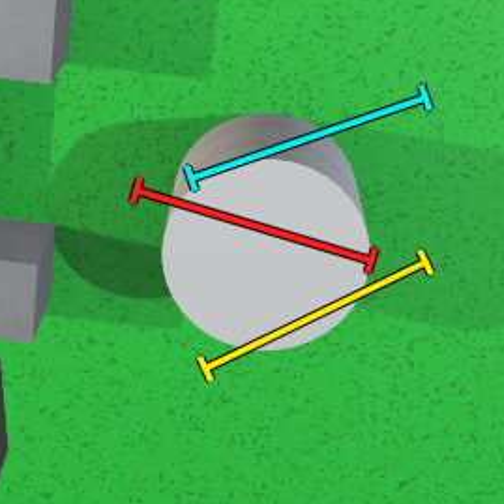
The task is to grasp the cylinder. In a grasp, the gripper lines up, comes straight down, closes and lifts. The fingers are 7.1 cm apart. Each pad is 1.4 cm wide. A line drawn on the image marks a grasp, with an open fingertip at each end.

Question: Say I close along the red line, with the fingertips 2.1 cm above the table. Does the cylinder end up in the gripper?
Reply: Yes
